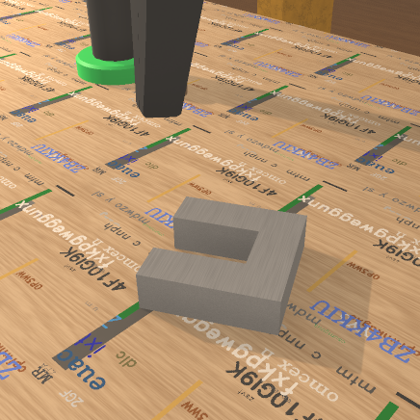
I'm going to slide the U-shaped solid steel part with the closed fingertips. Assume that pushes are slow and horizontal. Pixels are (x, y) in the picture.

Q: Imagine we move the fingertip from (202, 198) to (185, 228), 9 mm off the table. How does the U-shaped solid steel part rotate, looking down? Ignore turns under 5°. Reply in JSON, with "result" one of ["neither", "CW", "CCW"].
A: {"result": "CCW"}

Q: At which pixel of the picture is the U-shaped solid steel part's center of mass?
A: (235, 260)

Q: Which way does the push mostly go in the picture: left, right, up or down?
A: down
